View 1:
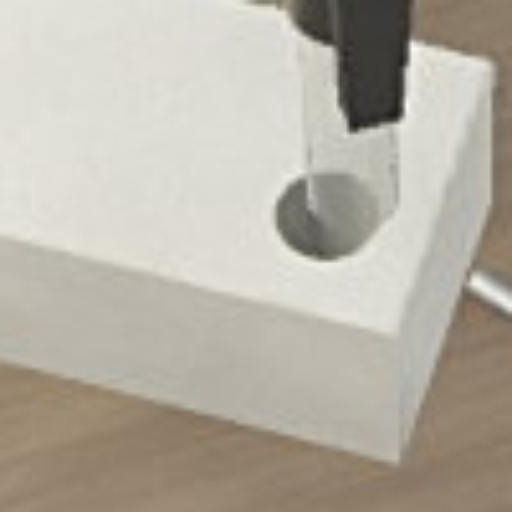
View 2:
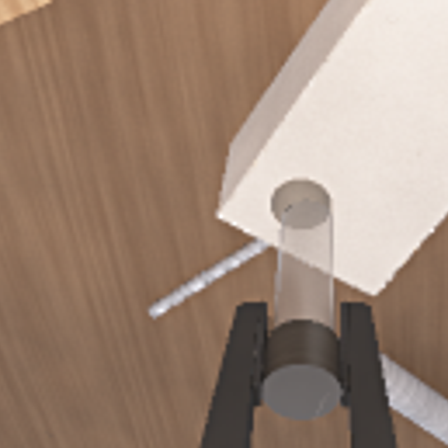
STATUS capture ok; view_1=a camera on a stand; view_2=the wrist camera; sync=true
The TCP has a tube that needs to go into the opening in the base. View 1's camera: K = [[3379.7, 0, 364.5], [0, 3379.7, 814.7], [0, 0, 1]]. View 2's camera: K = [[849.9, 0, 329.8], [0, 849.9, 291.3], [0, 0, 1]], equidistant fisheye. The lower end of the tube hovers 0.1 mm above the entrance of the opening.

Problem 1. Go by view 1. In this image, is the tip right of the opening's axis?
yes
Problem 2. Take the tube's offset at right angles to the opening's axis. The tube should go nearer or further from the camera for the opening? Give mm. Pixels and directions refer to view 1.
Nearer, 2 mm.
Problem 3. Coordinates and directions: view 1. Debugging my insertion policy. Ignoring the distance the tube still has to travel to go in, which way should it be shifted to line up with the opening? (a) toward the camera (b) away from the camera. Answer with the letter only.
a
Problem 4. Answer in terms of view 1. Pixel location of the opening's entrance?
(326, 215)
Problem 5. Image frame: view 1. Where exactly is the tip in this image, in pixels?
(354, 198)
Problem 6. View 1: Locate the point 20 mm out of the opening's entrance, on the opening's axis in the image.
(321, 122)
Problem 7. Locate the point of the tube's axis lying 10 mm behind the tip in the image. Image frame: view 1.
(351, 152)
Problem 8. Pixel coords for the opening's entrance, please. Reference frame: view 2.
(301, 204)
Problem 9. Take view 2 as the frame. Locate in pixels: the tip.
(307, 220)
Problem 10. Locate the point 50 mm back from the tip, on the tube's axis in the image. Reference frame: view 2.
(301, 381)
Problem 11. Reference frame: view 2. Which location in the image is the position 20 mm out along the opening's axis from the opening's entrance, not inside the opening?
(298, 260)
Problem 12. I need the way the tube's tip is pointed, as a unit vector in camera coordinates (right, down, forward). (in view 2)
[0.00, -0.64, 0.77]
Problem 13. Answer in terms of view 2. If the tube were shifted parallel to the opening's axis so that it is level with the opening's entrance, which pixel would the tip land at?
(307, 219)
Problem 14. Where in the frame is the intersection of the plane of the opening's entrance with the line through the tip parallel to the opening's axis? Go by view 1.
(354, 198)
